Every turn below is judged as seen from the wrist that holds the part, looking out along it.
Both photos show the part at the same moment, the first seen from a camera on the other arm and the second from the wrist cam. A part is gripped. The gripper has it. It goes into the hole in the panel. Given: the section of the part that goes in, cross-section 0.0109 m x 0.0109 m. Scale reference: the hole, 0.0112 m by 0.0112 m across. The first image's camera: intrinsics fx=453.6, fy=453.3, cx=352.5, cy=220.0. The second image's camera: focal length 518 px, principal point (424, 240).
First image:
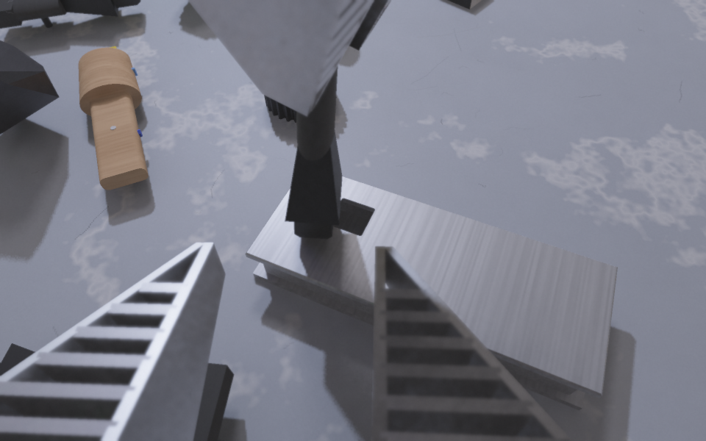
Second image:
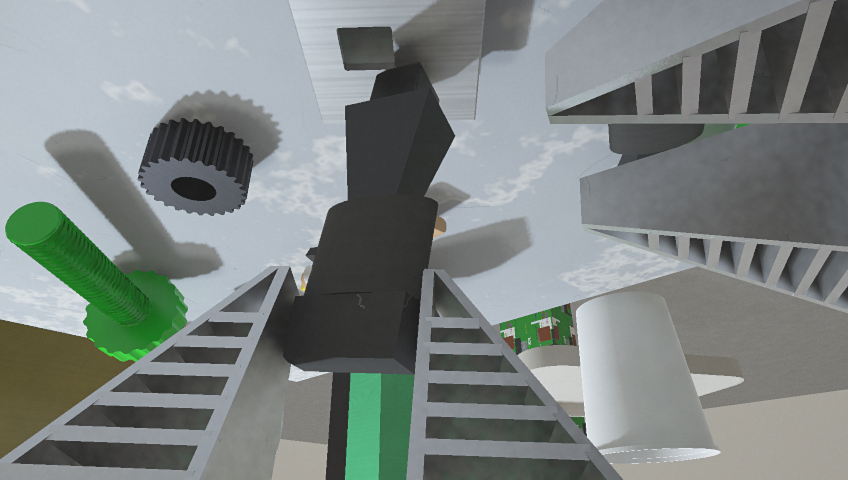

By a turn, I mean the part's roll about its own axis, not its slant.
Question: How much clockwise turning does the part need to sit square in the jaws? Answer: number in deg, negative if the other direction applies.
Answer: 22
